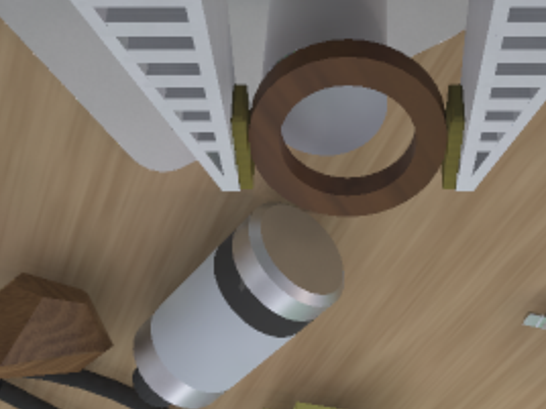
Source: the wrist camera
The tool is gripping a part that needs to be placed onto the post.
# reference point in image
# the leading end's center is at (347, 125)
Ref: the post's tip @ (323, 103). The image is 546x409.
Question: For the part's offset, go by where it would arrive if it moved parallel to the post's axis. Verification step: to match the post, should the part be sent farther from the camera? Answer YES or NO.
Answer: NO

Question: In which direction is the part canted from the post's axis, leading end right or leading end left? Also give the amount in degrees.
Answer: Left, 1 degree

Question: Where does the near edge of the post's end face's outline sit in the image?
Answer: (325, 45)

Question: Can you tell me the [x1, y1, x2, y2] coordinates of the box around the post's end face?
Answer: [260, 45, 387, 155]

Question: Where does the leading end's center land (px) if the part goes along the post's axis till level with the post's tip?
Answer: (348, 108)
